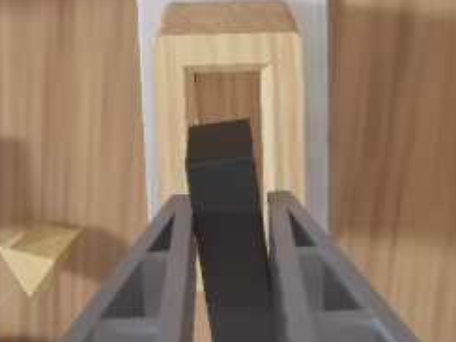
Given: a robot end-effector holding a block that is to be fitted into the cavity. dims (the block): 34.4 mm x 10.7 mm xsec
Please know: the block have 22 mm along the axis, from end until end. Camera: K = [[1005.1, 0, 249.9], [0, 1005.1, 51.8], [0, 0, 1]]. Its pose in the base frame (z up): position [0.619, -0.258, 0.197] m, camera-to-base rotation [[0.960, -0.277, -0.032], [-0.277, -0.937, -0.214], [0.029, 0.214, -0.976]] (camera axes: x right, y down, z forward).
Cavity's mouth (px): (230, 165)
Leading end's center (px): (232, 212)
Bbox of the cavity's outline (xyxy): [194, 73, 265, 254]
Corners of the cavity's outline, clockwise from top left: (194, 75), (262, 73), (265, 252), (200, 254)
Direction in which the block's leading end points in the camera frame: [-0.03, -0.21, 0.98]
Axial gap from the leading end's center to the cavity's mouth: 17.0 mm
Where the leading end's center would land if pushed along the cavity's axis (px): (231, 180)
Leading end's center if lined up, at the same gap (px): (231, 196)
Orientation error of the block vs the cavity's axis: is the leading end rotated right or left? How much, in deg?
0 degrees
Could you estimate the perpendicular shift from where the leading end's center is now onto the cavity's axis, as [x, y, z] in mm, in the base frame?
[0.8, 3.0, 0.0]
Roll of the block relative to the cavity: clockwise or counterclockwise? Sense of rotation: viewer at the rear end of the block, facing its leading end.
Counterclockwise
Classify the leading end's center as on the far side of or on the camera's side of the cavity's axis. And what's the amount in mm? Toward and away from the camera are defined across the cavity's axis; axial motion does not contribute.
3.1 mm to the far side
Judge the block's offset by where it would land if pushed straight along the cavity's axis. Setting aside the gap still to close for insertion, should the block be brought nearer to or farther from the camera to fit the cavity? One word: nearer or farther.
nearer
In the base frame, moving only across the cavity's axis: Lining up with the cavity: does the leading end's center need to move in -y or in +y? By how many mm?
3.0 mm +y
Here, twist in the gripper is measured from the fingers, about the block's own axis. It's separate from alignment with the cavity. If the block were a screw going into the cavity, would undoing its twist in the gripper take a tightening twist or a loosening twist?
It would take a tightening twist of 6 degrees.
